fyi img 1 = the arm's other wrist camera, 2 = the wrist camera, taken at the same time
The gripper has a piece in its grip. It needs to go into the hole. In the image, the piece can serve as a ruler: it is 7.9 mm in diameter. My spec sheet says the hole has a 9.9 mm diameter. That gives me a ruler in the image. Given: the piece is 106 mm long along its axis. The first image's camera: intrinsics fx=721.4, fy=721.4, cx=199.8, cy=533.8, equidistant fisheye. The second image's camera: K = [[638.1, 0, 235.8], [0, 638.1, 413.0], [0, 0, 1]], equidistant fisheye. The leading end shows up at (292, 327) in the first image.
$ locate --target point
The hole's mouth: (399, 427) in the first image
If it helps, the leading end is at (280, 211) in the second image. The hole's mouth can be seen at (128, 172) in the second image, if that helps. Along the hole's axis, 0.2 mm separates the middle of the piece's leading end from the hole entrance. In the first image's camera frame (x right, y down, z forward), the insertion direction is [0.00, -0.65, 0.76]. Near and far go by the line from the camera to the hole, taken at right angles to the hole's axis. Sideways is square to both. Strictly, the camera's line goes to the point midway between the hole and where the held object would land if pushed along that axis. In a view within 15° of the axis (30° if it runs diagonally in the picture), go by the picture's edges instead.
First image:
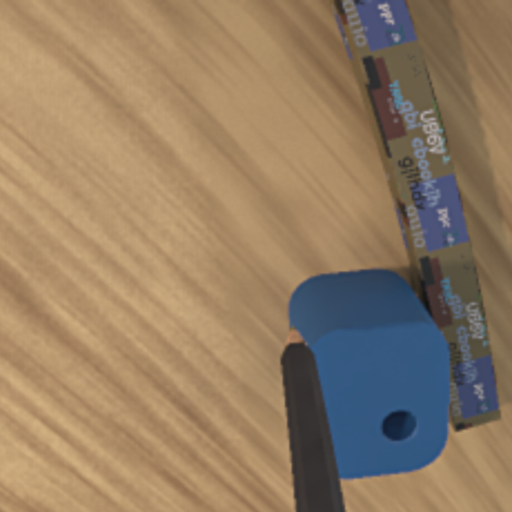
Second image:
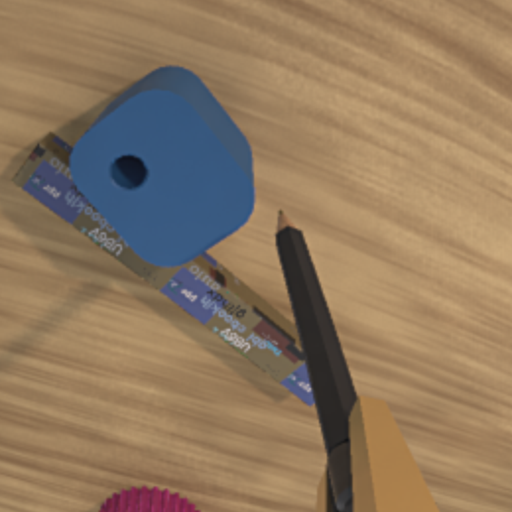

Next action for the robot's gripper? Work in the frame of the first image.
Swing the piece's rear end 3.4° away from the viewer, pivoting on its leading end. Shift the piece 18 mm to the right and 39 mm away from the viewer. Then slide it straight in.
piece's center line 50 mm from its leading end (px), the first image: (307, 423)
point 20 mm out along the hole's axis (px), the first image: (416, 468)
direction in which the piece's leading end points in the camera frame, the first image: [0.05, -0.61, 0.79]
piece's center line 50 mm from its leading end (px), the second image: (308, 303)
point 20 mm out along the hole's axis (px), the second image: (115, 198)
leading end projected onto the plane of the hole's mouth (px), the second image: (280, 210)
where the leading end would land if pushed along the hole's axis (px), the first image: (292, 327)
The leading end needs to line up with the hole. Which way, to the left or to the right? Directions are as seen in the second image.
left
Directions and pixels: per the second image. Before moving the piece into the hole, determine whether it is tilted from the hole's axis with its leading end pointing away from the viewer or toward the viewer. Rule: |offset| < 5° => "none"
none
